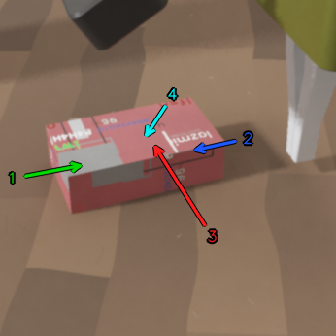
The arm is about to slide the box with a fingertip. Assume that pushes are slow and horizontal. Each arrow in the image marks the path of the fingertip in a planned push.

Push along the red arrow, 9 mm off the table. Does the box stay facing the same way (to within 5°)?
No

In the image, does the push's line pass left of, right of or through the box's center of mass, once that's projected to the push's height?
Right of it

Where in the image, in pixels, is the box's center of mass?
(135, 151)

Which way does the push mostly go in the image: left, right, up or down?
up
